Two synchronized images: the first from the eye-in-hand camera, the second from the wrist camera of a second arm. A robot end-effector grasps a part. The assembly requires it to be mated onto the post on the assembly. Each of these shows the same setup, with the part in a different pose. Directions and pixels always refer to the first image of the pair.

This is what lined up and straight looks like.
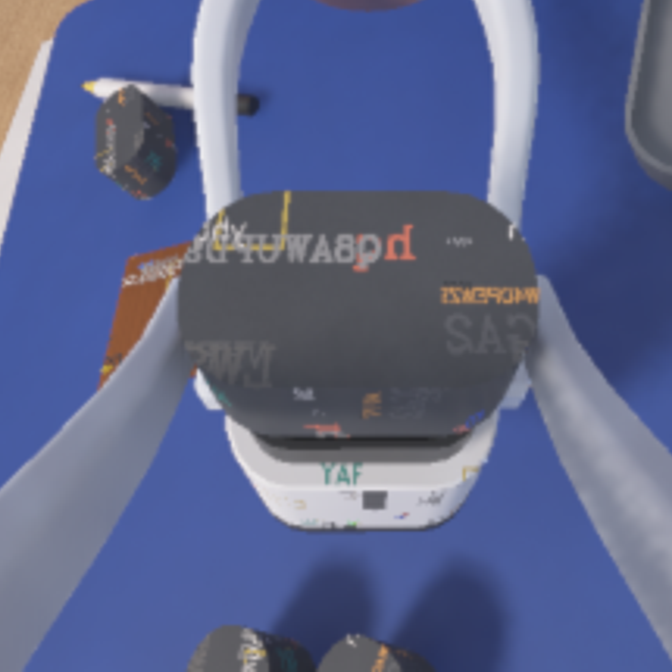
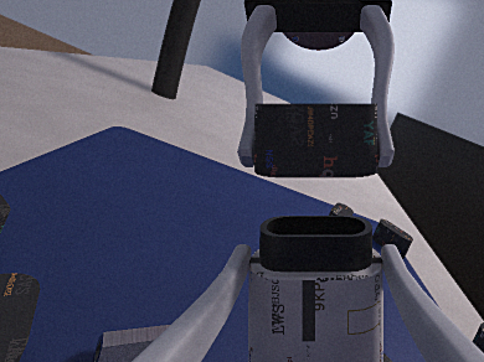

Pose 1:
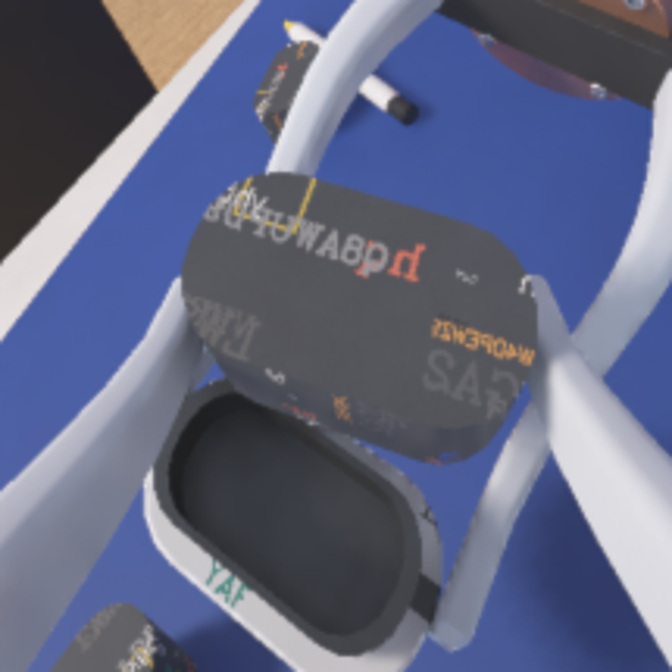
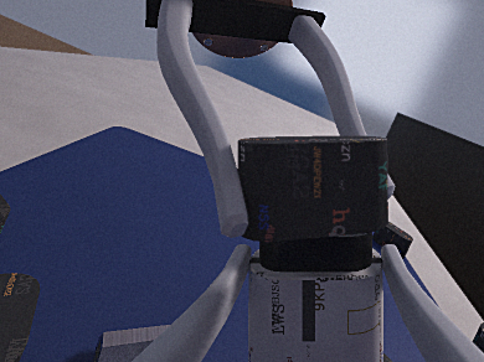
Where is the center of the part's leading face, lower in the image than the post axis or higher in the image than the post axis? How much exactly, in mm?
19.7 mm higher

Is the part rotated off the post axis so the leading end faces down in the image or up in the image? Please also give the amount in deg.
1° up

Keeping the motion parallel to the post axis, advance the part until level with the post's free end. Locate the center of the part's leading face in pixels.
(362, 359)
